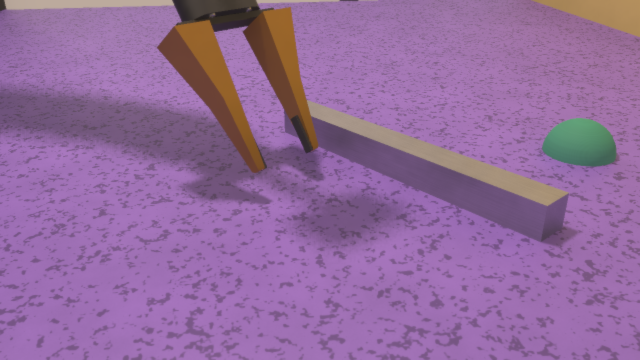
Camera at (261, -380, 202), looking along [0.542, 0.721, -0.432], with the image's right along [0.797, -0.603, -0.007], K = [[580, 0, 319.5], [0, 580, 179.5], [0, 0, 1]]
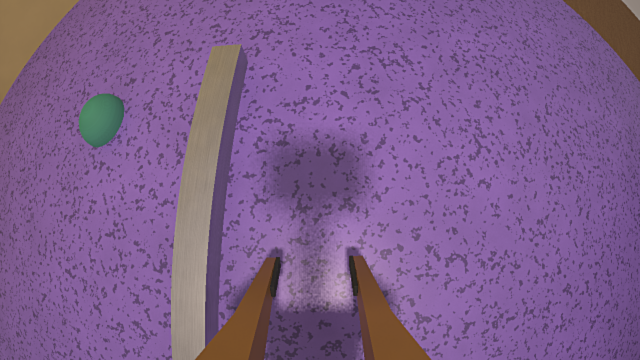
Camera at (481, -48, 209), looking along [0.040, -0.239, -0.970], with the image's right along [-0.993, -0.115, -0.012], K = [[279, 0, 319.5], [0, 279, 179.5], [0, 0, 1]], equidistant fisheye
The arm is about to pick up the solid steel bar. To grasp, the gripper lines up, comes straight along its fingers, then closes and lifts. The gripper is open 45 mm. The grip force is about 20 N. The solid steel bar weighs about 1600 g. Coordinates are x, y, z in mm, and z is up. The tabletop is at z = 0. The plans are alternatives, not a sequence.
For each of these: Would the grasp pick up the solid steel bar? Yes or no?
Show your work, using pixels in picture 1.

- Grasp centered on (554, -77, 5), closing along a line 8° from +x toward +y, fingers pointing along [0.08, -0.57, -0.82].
Open fingertips: (368, 184) and (403, 167)
Their height above the table: 5 mm
Way in: a finger hits the solid steel bar at (388, 136).
Answer: No

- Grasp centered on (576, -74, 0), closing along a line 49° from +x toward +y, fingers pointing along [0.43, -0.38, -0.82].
Open fingertips: (404, 185) and (401, 162)
Their height above the table: 0 mm
Way in: a finger hits the solid steel bar at (376, 131).
Answer: No
